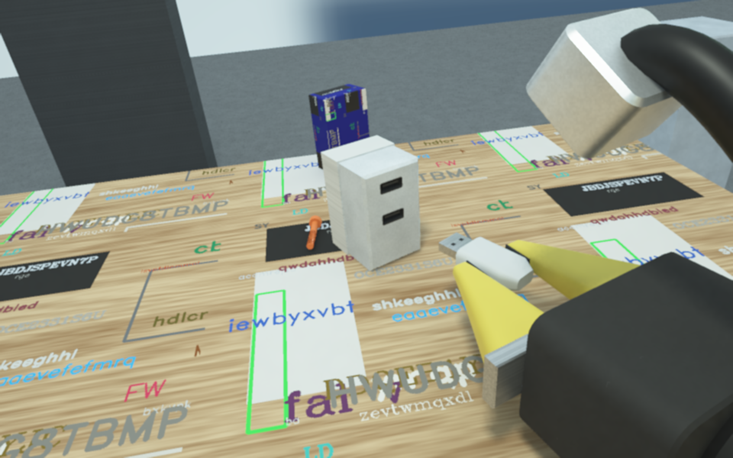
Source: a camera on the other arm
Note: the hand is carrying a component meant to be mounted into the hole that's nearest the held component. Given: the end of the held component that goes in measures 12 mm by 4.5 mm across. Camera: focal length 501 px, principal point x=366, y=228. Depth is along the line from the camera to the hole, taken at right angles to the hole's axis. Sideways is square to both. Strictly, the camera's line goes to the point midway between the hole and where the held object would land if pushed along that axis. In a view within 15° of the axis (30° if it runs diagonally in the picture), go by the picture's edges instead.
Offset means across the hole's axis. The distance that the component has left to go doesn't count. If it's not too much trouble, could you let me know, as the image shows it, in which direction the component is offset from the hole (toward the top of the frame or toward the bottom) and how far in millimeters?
Toward the top of the frame, 4.2 mm
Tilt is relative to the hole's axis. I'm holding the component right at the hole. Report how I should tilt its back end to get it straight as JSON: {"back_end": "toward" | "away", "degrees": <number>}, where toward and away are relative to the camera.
{"back_end": "toward", "degrees": 6}
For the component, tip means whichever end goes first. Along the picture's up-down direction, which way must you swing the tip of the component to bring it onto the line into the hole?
Upward
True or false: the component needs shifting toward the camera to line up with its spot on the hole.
False
